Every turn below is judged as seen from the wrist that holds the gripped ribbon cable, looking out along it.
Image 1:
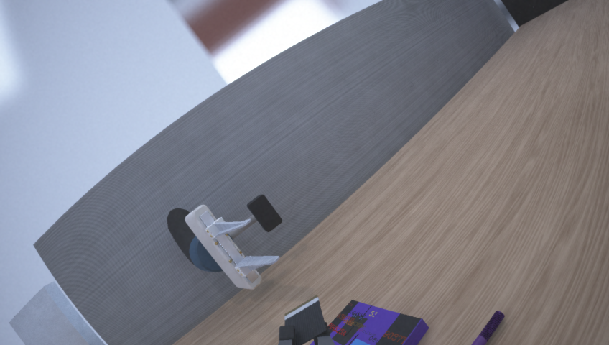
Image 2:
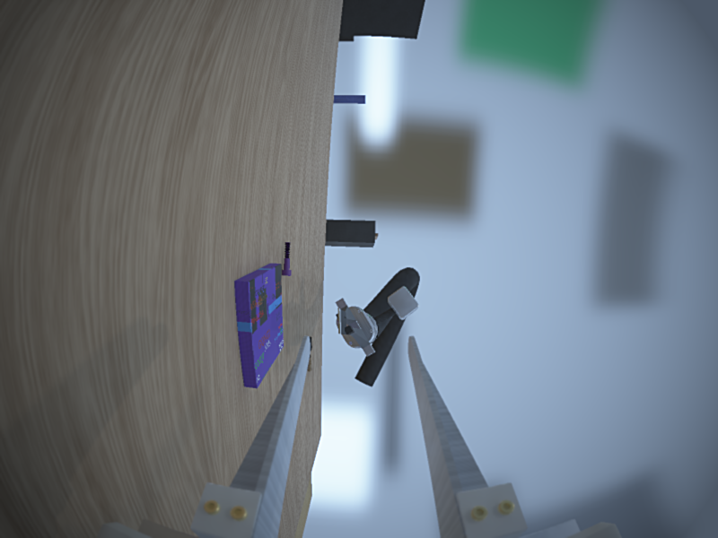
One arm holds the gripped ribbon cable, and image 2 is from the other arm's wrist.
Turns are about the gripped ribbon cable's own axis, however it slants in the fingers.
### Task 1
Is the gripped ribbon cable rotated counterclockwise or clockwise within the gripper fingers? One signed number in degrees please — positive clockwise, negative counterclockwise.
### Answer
-27.9

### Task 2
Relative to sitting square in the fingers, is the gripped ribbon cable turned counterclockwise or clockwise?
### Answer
Counterclockwise
